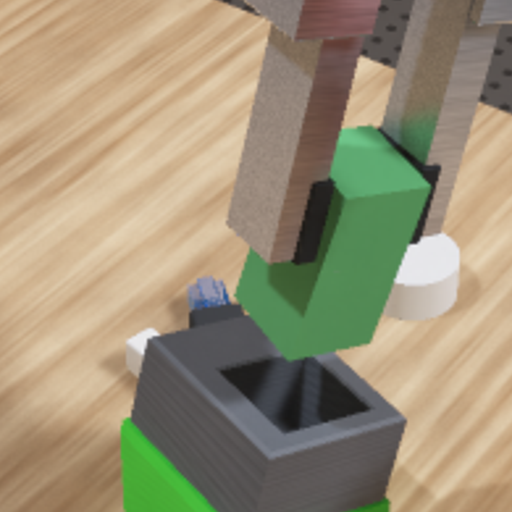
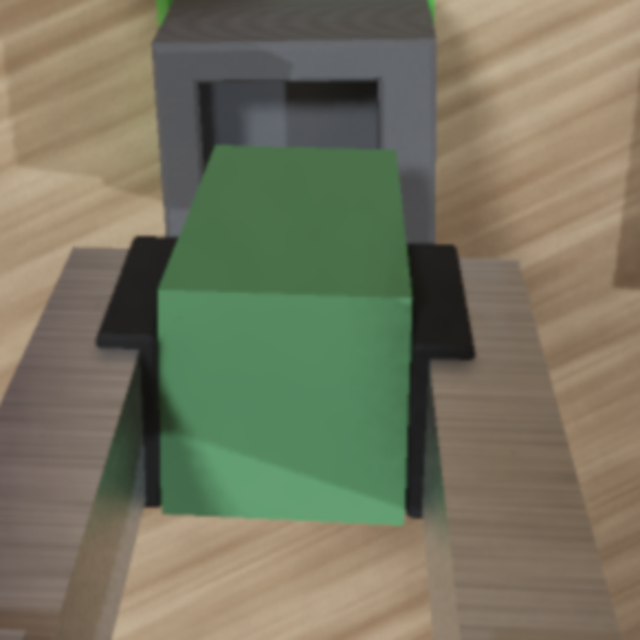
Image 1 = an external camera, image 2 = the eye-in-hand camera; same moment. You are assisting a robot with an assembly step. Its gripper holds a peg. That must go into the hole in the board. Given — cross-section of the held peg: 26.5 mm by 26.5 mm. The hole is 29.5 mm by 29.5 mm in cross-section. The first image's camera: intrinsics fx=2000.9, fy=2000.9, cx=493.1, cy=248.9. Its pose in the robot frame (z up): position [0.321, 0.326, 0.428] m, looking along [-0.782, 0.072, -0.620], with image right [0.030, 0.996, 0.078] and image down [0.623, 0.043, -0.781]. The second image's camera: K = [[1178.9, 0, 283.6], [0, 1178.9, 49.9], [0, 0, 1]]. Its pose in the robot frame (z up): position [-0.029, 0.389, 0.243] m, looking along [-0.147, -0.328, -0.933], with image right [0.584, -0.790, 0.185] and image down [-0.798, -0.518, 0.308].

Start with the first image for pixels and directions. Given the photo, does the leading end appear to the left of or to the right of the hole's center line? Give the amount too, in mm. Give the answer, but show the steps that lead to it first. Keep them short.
Leading end at [302, 320], hole at [295, 388]
Gap along the axis ≈ 22.0 mm
Pushed straight in, it lands at [284, 388]
Its miss has a component of 10.8 px to the left
Scale that way ≈ 3.79 px/mm
Offset = 10.8 / 3.79 = 2.8 mm
=> 2.8 mm left
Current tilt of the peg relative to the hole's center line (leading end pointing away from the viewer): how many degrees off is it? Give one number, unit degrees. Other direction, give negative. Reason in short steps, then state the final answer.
If it were straight, the peg would be seen about 58° from end-on
It's seen about 54° from end-on
Its tail end leans 58 - 54 = 4° toward the viewer, so its leading end points away from the viewer
=> +4
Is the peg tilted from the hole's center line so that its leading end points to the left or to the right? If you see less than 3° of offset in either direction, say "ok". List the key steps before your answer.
Leading end at [302, 320]
50 mm back along its center line: [358, 164]
If it were straight, that would be at [345, 152]
The difference has a component of 15.8 px to the right
At about 4.07 px/mm, that's 15.8 / 4.07 = 3.9 mm
Its tail end leans asin(3.9 / 50) = 4° that way, so its leading end points to the left
=> Left
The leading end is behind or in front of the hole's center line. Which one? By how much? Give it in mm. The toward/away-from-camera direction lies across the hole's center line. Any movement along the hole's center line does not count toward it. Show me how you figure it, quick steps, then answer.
The first image: leading end at [302, 320], hole at [295, 388]
The second image: leading end at [304, 232], hole at [290, 166]
Let g be the gap along the axis, d the offset away from the first image's camera, and s the offset to the right in the first image
s ≈ -2.8 mm
In the first image it looks 17.5 mm out along the axis: 0.83 g + 0.55 d = 17.5
In the second image it looks 3.2 mm across the axis (right is positive): -0.6 d - 0.8 s = 3.2
Solving: g = 22.1 mm, d = -1.6 mm
=> 1.6 mm in front
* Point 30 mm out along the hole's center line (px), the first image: [320, 294]
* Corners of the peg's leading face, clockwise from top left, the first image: [233, 296], [315, 281], [370, 344], [287, 361]
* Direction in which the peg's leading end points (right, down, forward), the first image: [-0.33, 0.78, 0.53]
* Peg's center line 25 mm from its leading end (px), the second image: [295, 304]
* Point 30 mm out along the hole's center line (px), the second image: [280, 253]
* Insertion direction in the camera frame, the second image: [0.05, -0.32, 0.95]
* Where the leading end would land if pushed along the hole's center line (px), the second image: [309, 171]
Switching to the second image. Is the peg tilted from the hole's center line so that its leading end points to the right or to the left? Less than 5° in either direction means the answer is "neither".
neither
